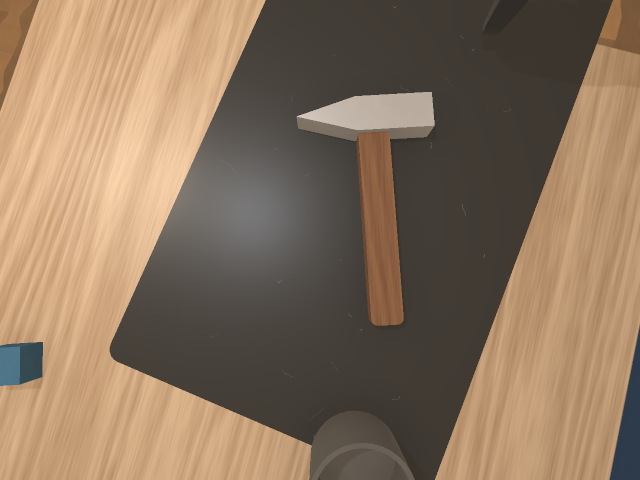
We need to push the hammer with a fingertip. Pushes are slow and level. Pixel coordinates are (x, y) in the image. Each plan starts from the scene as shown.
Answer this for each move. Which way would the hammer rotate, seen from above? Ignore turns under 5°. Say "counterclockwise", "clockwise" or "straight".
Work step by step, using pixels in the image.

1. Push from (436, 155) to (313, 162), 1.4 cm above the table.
Center of mass: (376, 127)
Looking along the push, its line passes 2.7 cm left of the center of mass.
Pushing on the left turns it clockwise.
Answer: clockwise

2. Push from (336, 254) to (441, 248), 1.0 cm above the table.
Center of mass: (376, 127)
Looking along the push, its line passes 10.7 cm right of the center of mass.
Pushing on the right turns it counterclockwise.
Answer: counterclockwise
